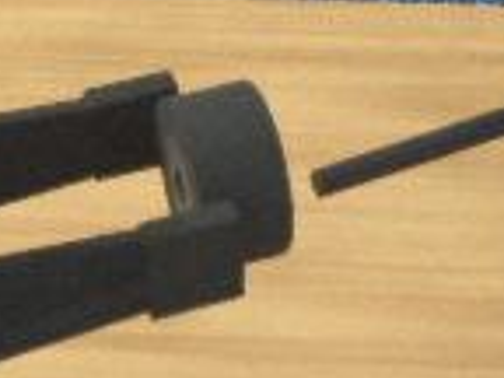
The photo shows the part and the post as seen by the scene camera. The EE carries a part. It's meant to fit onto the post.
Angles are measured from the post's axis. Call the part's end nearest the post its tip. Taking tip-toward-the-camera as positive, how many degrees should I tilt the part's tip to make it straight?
-4 degrees
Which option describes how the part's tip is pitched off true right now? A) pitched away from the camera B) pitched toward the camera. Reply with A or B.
B
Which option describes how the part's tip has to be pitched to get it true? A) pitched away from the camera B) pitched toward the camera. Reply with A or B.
A
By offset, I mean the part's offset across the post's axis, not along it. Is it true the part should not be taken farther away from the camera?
No
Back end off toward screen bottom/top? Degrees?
Toward screen top, 4°
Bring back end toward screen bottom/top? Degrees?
Toward screen bottom, 4°
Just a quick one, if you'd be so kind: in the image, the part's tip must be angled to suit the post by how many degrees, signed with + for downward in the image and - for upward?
-4°
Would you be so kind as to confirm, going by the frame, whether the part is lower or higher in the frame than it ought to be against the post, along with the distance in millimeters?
Higher, 6 mm
